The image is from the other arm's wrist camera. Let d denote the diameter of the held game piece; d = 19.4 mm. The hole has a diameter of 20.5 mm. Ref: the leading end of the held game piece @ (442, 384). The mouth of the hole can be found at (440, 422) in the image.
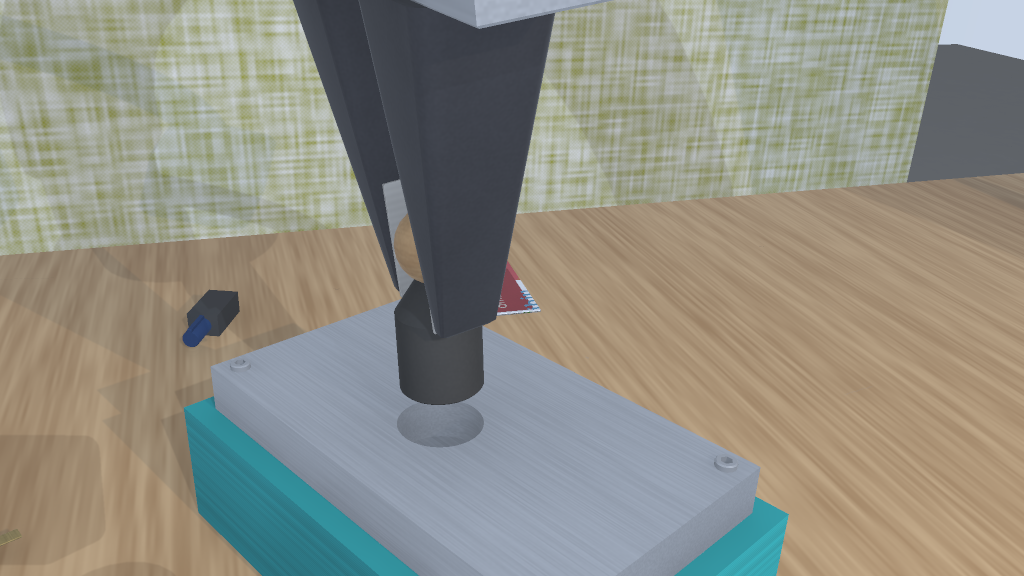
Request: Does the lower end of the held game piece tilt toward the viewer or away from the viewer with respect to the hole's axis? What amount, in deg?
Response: toward, 1°
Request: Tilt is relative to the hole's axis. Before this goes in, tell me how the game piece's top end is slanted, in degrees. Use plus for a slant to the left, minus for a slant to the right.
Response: +3°
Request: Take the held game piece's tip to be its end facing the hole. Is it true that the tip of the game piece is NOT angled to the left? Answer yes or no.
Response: yes
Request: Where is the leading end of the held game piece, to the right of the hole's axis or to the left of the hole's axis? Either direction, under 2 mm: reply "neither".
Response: neither
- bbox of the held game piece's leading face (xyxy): [402, 364, 481, 404]
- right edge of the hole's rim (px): (483, 421)
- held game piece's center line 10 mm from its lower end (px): (440, 345)
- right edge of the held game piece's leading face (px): (481, 382)
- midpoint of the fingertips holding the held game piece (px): (443, 305)
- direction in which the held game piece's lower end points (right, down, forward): [0.02, 0.91, 0.41]
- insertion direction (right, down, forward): [-0.03, 0.91, 0.42]
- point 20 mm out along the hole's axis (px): (440, 347)
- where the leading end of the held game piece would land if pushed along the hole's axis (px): (442, 422)
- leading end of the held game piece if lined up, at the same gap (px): (440, 383)
